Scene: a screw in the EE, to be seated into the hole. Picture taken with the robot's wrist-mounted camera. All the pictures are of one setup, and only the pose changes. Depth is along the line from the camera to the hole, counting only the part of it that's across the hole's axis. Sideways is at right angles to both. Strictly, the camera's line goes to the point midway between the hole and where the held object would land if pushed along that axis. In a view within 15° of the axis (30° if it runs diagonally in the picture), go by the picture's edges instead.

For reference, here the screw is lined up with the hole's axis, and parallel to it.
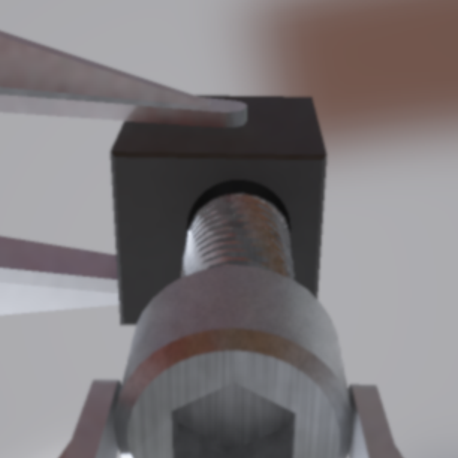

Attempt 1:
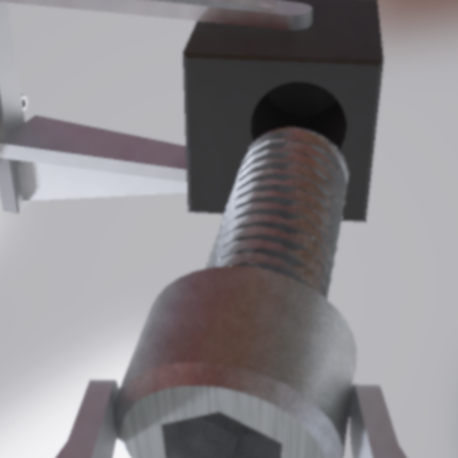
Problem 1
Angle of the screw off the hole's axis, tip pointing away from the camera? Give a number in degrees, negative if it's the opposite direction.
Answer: -8.6

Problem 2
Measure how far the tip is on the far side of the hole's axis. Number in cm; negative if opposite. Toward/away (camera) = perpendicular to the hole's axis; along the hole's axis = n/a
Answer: -0.55
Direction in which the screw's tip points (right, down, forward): [0.21, -0.68, 0.70]

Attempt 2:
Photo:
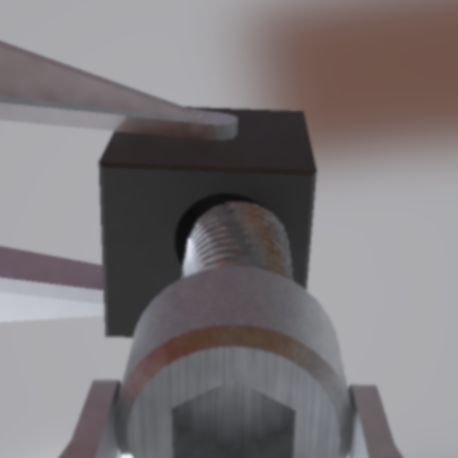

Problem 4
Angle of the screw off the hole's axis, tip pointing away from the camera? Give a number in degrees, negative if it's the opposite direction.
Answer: 1.2

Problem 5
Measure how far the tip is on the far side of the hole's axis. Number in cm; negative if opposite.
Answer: -0.02
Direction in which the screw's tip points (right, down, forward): [0.02, -0.43, 0.90]

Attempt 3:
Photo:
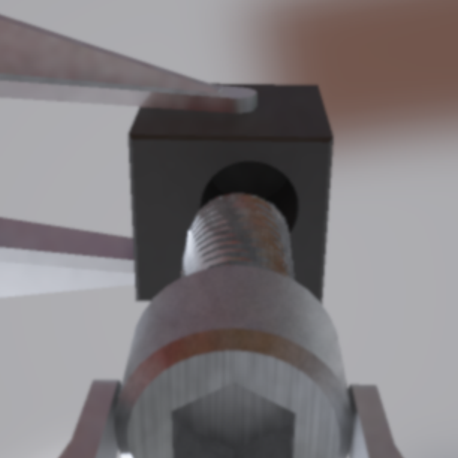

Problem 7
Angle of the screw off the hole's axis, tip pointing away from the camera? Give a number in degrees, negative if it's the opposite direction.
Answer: 0.0

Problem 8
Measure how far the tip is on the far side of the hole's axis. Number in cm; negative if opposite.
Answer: 0.03
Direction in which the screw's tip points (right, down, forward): [0.02, -0.46, 0.89]

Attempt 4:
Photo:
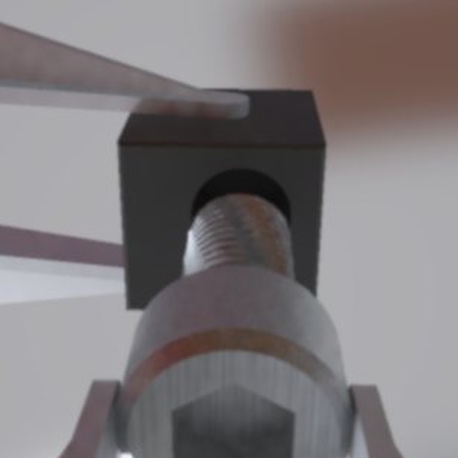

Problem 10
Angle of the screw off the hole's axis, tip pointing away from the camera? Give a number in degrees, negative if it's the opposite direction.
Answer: 0.0

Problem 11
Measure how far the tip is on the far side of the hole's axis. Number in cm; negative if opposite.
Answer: 0.01
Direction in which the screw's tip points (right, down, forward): [0.02, -0.46, 0.89]

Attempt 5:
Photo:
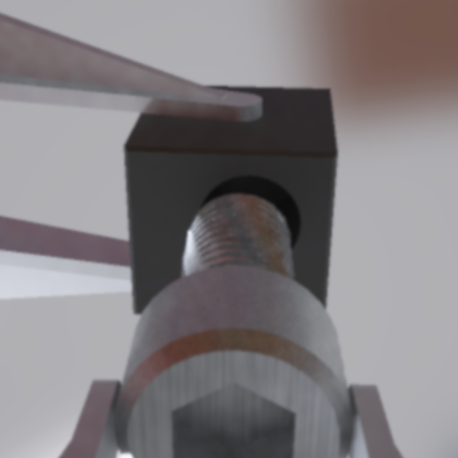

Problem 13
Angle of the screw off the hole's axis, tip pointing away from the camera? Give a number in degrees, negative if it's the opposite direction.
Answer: 2.4
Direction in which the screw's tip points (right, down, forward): [0.02, -0.46, 0.89]

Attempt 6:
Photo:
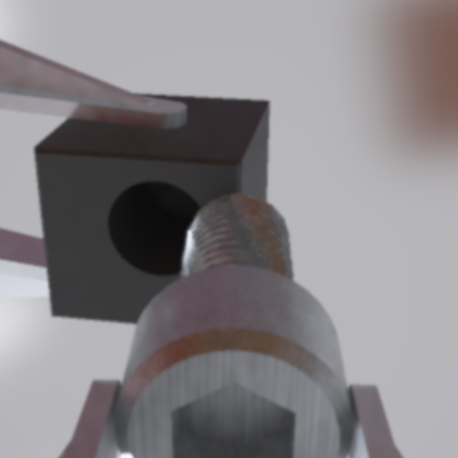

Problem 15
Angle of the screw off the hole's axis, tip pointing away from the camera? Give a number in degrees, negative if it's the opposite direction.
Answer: 4.0

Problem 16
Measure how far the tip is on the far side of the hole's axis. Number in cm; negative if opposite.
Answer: -0.78
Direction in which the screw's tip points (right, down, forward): [0.02, -0.46, 0.89]
